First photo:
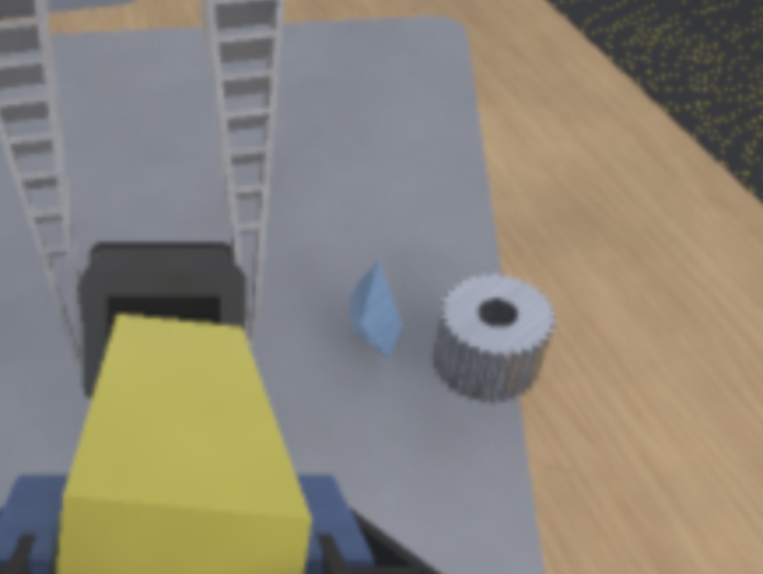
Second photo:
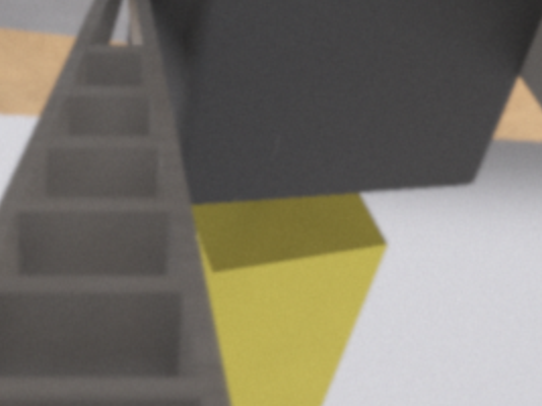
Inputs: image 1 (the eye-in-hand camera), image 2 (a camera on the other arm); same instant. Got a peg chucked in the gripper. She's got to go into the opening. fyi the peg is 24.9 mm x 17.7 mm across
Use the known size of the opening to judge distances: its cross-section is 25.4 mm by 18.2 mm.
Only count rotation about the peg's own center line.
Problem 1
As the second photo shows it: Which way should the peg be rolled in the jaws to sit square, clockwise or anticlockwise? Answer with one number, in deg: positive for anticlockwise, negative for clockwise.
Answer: -6
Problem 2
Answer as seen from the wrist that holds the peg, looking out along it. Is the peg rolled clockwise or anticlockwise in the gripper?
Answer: Clockwise
